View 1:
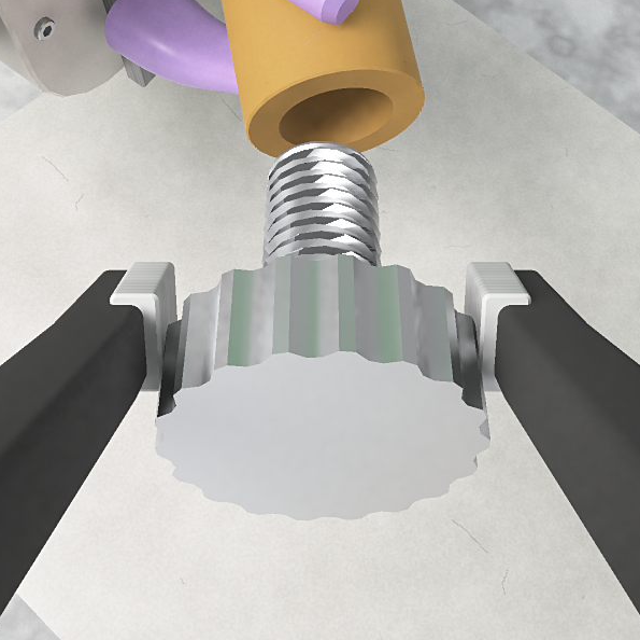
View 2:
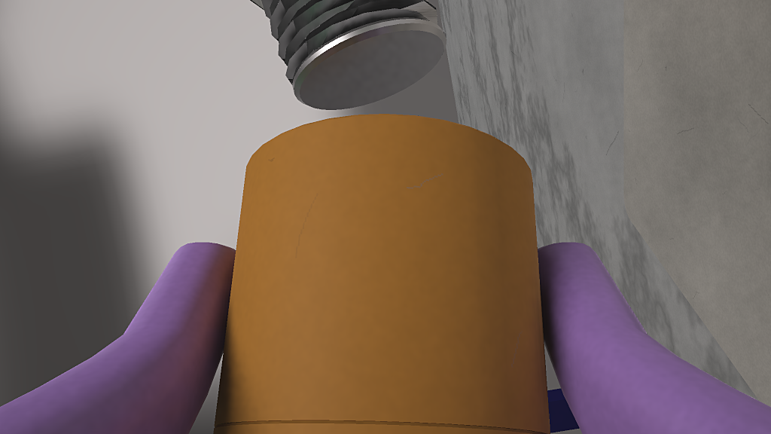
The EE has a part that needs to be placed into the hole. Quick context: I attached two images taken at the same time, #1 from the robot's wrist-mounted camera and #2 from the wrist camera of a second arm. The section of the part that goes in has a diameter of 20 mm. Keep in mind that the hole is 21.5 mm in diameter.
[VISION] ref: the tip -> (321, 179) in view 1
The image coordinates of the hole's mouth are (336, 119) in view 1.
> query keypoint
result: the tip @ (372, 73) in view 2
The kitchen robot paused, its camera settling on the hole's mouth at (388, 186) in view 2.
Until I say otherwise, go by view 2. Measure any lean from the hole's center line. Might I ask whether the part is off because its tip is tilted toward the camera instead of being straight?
No
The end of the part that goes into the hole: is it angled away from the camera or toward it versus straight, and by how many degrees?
Away from the camera, 11°
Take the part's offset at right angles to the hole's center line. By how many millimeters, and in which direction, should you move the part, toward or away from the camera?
5.1 mm away from the camera
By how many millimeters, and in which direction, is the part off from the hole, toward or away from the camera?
5.1 mm toward the camera
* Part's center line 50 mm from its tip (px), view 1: (321, 421)
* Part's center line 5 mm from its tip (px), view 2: (359, 37)
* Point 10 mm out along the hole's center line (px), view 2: (390, 114)
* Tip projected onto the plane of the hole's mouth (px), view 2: (368, 166)
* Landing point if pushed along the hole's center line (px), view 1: (308, 117)
